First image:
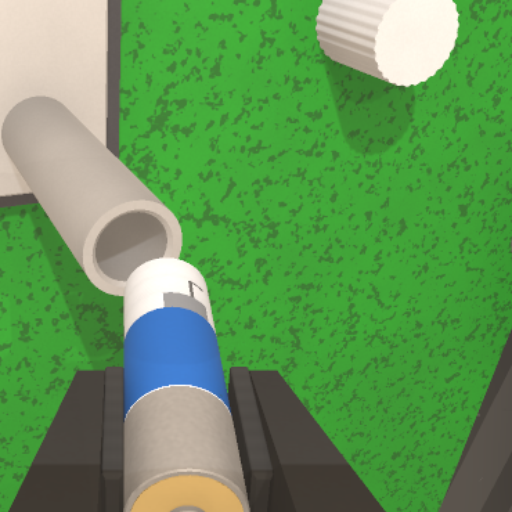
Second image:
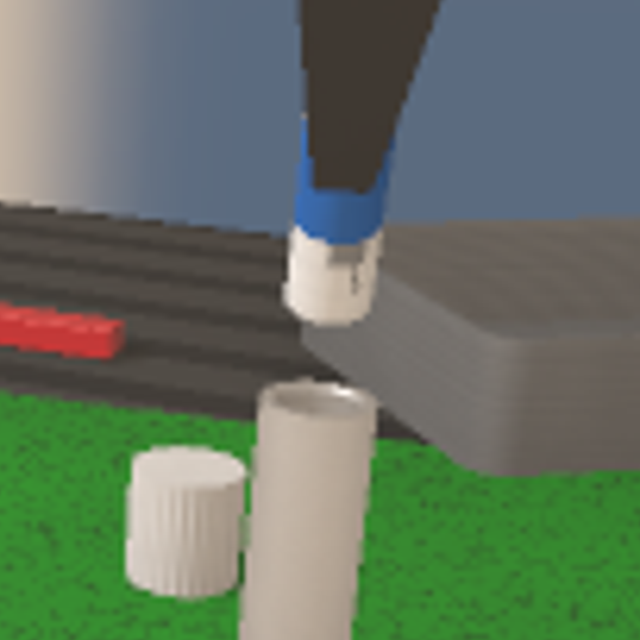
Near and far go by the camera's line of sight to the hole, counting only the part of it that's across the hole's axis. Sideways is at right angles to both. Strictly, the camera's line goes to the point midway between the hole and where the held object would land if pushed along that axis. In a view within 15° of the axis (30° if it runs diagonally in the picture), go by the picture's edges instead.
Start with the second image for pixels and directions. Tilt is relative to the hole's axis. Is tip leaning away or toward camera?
away
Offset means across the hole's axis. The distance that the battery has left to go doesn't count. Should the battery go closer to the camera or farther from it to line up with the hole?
Farther
